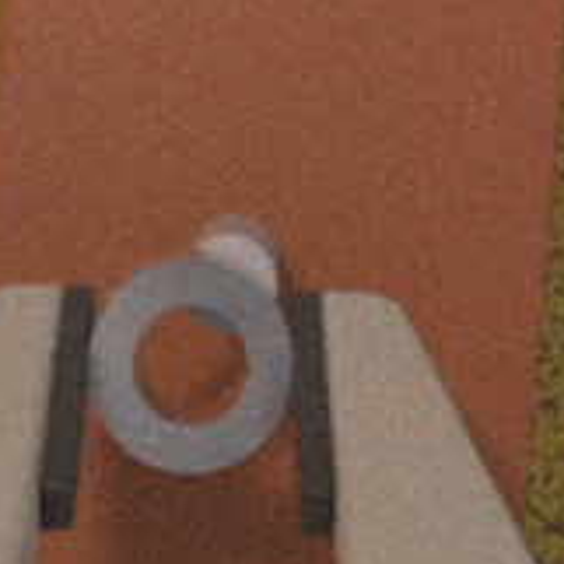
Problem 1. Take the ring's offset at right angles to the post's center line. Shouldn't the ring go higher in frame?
Yes
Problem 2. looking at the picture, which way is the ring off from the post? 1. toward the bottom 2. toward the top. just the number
1
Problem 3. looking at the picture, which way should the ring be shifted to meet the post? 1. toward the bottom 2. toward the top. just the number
2
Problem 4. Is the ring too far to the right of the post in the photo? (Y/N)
N
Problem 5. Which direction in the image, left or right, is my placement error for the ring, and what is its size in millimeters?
Left, 3 mm
